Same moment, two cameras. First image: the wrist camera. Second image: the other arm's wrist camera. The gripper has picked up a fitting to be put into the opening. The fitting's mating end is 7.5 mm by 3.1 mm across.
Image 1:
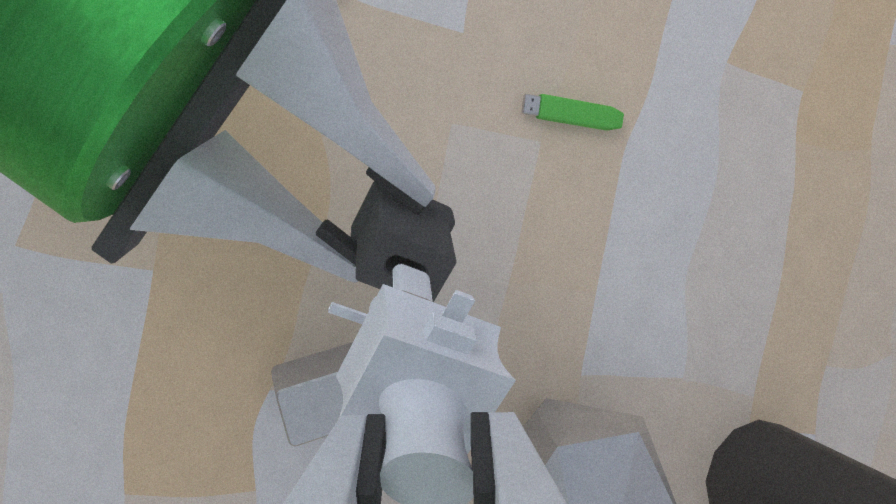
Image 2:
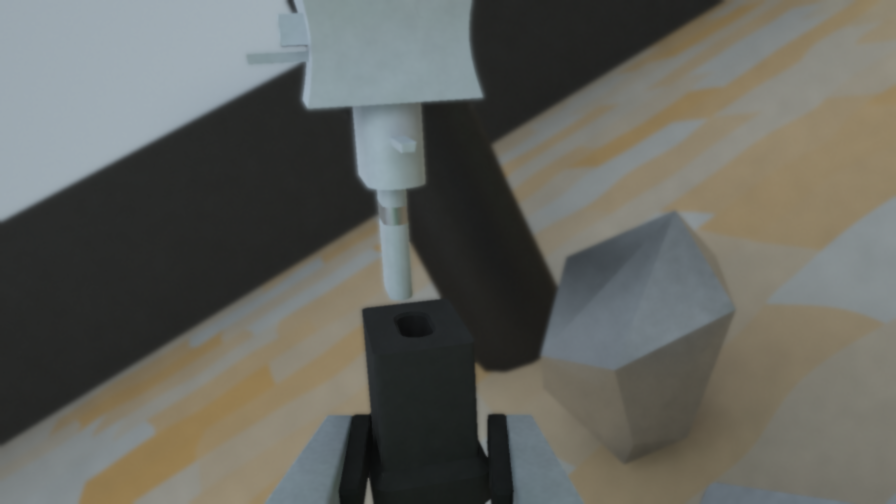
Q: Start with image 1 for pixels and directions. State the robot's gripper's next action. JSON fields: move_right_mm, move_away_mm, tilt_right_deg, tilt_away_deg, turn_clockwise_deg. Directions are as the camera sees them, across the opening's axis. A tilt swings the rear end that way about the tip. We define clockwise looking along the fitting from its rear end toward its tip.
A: {"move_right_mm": -0.9, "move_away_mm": 1.6, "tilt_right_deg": 0, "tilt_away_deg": 0, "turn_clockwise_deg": 1}
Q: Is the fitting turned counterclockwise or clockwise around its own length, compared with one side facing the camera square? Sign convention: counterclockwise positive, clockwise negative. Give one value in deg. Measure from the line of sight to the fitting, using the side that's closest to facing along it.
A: -29
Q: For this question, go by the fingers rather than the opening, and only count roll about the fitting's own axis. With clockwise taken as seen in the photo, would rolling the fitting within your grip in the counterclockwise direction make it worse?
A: No
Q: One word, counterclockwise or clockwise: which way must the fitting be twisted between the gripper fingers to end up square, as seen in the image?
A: counterclockwise
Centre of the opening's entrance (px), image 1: [406, 269]
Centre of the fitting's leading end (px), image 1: [411, 274]
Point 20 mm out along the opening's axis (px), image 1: [410, 327]
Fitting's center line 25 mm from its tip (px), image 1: [417, 353]
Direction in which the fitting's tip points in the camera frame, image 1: [-0.09, -0.48, 0.87]
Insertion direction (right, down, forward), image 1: [-0.09, -0.48, 0.87]
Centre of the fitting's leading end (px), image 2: [398, 291]
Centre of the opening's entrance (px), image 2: [414, 323]
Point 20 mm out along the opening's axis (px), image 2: [404, 174]
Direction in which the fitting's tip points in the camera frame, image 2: [0.05, 0.96, 0.27]
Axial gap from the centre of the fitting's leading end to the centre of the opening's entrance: 4.8 mm
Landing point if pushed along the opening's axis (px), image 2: [400, 325]
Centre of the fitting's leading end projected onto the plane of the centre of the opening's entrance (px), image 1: [409, 262]
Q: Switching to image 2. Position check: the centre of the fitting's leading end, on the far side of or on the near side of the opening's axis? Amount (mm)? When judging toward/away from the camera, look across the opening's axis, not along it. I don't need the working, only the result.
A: 0.2 mm to the near side
